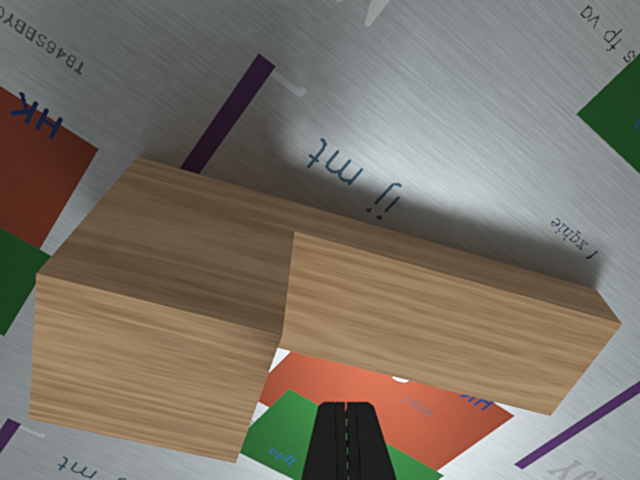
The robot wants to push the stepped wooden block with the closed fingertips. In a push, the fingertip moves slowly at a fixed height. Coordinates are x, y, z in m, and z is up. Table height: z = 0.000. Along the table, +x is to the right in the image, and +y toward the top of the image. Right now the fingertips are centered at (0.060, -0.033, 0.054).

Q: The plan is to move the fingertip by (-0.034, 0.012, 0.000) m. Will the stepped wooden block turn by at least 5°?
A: No

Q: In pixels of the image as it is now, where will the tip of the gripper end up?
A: (196, 368)

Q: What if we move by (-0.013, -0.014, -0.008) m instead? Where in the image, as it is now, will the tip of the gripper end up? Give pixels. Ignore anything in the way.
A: (292, 420)

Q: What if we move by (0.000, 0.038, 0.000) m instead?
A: (350, 273)

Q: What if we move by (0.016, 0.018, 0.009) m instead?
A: (429, 382)
